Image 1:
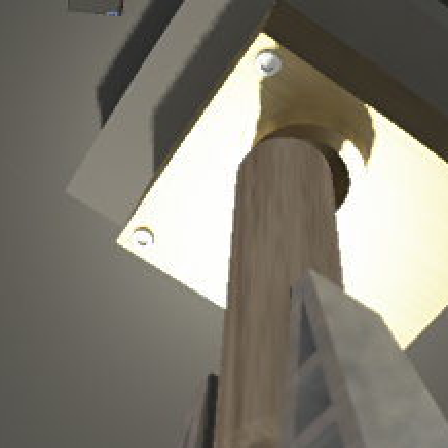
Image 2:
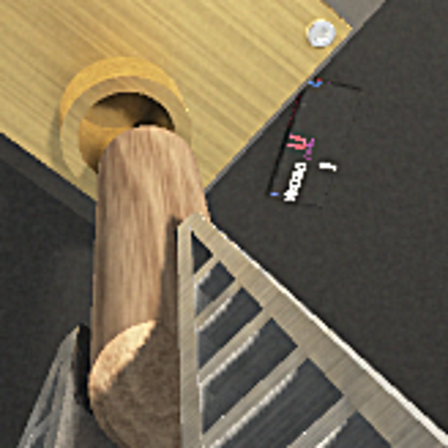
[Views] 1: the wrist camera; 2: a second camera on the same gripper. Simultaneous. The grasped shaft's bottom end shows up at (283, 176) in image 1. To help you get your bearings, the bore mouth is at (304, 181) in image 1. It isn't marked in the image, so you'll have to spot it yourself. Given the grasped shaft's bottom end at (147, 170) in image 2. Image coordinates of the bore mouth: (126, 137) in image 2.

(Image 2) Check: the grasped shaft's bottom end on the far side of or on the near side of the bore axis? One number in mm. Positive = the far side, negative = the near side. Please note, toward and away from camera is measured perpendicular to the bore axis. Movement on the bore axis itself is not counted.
5.6
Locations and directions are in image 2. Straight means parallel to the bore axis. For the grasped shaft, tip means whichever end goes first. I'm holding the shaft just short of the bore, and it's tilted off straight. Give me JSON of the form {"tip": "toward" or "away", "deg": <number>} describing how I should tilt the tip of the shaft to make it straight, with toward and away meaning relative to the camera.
{"tip": "toward", "deg": 6}
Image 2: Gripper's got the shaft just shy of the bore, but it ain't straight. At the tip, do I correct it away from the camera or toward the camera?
Toward
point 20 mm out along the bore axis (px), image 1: (298, 217)
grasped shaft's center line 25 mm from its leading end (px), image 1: (284, 233)
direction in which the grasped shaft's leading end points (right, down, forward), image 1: [0.00, -0.67, 0.74]
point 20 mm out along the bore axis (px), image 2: (135, 175)
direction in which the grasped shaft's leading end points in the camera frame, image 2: [0.06, -0.22, 0.97]
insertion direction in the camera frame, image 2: [-0.03, -0.30, 0.95]
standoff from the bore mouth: 7.7 mm
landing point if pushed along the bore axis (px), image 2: (143, 156)
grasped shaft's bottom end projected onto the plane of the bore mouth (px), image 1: (286, 164)
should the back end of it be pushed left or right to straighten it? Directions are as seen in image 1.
left
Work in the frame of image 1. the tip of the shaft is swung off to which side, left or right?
left
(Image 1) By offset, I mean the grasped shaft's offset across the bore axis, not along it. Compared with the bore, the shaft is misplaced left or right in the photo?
Left
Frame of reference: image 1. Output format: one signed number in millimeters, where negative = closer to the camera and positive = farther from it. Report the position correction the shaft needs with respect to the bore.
3.6
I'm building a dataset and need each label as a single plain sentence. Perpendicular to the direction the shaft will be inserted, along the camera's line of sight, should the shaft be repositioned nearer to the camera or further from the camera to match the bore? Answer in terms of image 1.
It should be repositioned further from the camera.
